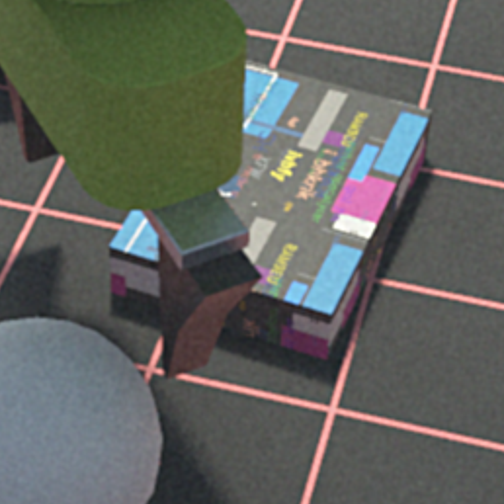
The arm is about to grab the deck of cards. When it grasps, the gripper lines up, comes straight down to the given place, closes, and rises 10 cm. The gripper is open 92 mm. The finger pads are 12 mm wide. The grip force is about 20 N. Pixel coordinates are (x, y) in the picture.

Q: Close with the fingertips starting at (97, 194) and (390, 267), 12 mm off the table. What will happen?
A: It's held firmly, and lifts cleanly.
